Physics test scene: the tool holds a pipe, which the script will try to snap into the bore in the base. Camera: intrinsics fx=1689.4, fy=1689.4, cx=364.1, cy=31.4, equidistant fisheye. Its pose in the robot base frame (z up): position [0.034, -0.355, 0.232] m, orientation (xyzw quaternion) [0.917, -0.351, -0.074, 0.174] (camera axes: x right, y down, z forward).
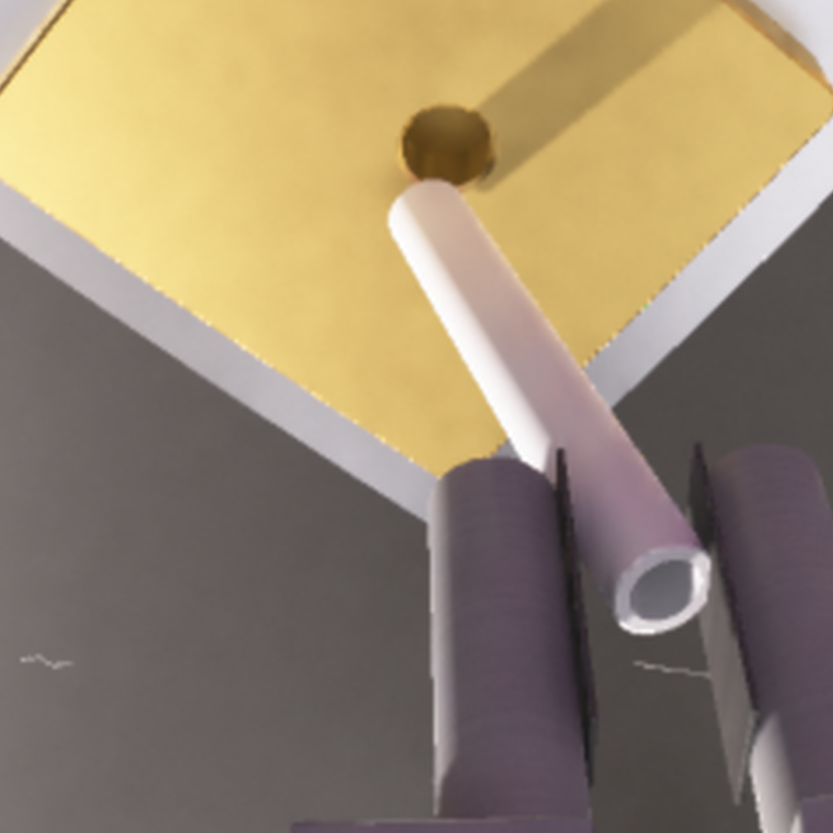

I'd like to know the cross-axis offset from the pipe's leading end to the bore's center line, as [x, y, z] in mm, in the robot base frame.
[6.9, 3.9, 0.0]
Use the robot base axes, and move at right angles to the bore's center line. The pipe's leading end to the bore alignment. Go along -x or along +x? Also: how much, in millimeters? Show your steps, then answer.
Move right ≈ 3.0 mm, along [0.79, -0.62, 0.00]
Move farther from the camera ≈ -7.3 mm, along [-0.62, -0.79, 0.00]
x: 3.0 × 0.79 + -7.3 × -0.62 = 6.9 mm
So: 6.9 mm +x
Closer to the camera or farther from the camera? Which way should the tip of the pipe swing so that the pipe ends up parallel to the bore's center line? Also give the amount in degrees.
1 deg closer
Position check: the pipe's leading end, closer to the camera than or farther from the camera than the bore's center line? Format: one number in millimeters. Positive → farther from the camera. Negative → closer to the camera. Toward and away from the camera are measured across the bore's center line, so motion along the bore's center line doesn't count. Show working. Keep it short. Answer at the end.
Tip at (428, 215), bore at (447, 149)
Gap along the axis ≈ 4.5 mm
Pushed straight in, it lands at (427, 200)
Its miss has a component of 49.1 px farther from the camera
Scale that way ≈ 6.68 px/mm
Offset = 49.1 / 6.68 = 7.4 mm
So: 7.4
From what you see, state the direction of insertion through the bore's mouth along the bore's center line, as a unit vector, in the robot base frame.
[0.00, 0.00, -1.00]
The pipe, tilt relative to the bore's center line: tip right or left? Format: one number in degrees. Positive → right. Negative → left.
-14
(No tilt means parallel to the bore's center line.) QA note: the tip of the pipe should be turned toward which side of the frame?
Right
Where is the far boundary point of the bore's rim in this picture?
(449, 190)
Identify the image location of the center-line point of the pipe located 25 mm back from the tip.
(484, 304)
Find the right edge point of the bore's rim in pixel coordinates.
(492, 147)
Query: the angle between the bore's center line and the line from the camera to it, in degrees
26
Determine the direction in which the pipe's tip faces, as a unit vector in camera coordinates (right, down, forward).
[-0.23, -0.33, 0.92]
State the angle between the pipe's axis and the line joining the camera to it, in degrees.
30
